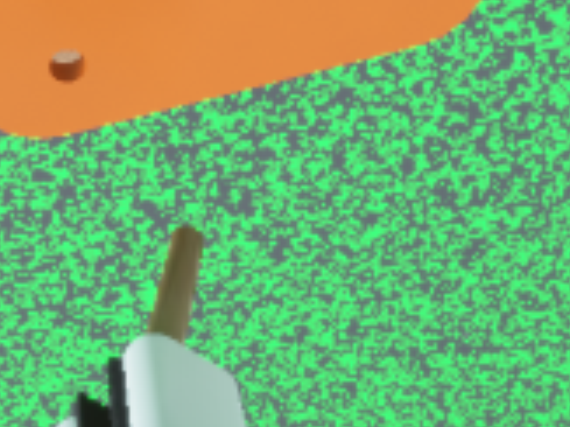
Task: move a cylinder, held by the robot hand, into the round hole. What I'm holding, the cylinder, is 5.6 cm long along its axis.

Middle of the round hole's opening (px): (67, 66)
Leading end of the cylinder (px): (187, 241)
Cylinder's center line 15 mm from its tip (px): (174, 296)
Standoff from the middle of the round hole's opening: 29.9 mm
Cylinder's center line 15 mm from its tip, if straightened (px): (206, 318)
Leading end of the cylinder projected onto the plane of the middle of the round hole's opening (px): (158, 122)
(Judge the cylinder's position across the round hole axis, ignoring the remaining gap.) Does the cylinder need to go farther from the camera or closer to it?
Closer to the camera, by 13.7 mm.
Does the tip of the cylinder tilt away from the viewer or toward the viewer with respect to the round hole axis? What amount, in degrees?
14° away
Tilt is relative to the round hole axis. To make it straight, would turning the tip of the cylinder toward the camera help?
Yes
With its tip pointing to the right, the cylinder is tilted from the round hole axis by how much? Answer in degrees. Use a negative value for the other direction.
+14
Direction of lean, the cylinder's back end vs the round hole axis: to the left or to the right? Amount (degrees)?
14° left
